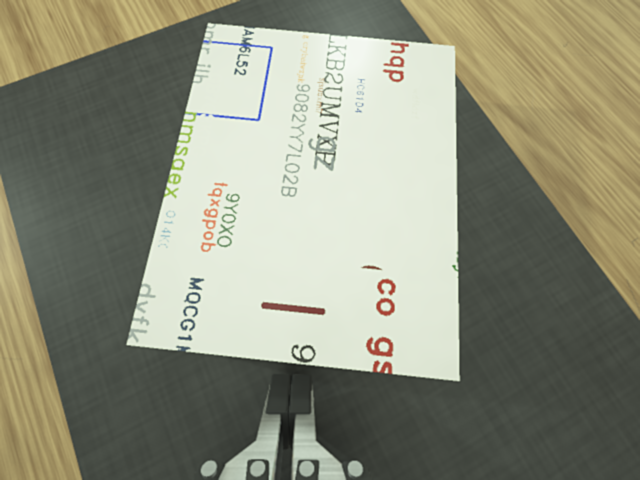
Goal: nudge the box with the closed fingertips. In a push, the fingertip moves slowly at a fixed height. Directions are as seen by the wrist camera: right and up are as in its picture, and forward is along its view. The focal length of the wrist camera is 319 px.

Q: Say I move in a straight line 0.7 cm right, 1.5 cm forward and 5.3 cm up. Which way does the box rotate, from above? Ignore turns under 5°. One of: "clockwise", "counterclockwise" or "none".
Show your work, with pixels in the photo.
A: The push goes from (292, 392) to (309, 268).
In the photo, it goes mostly up.
The center of mass is at (314, 191). Projected to the push's height, it's at (314, 197).
The push's line passes through the center of mass.
Pushing up, through the center of mass, slides it with almost no turn.
Answer: none
